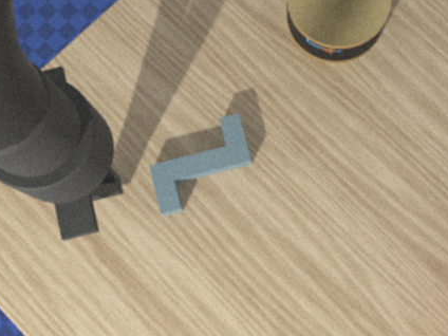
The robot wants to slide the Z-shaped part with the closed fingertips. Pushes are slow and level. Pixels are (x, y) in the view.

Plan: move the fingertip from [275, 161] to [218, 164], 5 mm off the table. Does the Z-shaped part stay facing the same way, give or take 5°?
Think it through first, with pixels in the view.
In the view, it goes mostly left.
The center of mass is at [201, 165].
The push's line passes through the center of mass.
Pushing left, through the center of mass, slides it with almost no turn.
Answer: Yes
